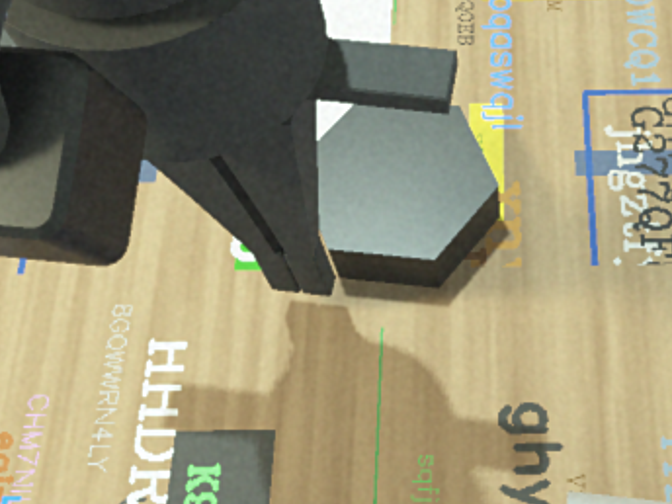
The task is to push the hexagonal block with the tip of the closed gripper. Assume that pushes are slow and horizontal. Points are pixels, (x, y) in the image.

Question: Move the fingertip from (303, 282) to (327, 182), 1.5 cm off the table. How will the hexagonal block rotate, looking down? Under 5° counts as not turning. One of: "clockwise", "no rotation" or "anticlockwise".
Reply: clockwise
